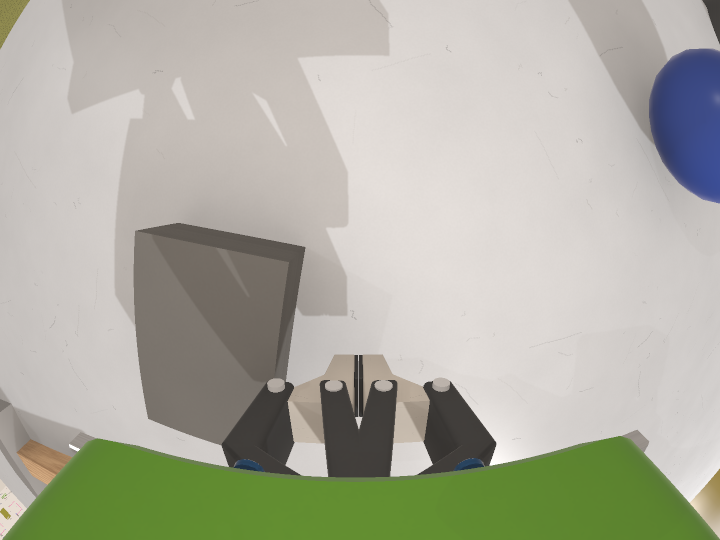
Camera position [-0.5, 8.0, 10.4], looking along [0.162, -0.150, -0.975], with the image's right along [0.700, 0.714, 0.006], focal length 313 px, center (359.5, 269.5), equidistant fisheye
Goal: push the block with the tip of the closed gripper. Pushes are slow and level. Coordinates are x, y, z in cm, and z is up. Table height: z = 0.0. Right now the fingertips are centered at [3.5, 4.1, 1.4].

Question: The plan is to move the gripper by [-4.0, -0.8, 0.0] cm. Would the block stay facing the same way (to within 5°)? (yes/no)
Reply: no

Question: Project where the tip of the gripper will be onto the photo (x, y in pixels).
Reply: [251, 309]

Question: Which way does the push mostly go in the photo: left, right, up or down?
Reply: left

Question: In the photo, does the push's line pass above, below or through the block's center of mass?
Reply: Above it

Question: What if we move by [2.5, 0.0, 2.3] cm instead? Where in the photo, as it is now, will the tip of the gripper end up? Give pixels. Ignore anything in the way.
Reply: [417, 459]
